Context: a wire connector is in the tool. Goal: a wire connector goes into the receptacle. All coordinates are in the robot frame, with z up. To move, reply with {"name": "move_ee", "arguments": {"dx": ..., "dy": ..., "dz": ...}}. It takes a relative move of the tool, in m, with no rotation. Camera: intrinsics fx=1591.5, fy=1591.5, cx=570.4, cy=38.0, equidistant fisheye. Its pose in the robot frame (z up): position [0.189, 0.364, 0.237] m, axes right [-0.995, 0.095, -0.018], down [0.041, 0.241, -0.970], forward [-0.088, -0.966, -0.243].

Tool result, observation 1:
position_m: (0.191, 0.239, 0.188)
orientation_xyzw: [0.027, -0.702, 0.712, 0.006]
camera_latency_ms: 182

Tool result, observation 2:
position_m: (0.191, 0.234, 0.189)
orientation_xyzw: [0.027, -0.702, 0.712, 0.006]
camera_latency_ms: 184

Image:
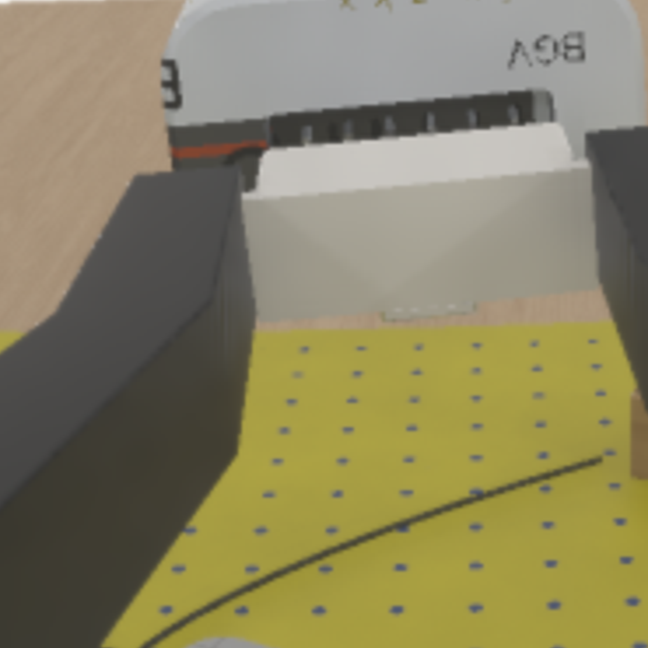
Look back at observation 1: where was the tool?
(0.191, 0.239, 0.188)
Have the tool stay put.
{"name": "move_ee", "arguments": {"dx": 0.000, "dy": 0.000, "dz": 0.000}}
